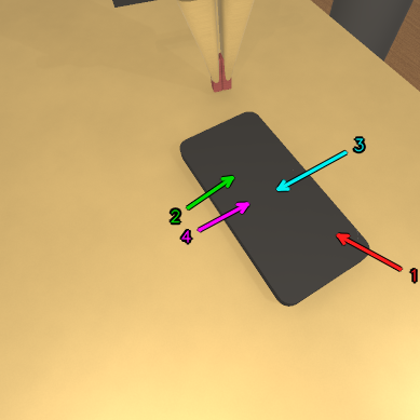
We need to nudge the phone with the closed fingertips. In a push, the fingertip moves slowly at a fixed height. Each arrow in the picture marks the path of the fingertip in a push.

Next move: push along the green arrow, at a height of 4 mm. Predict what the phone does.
It slides, and turns clockwise by about 20° (seen from above).
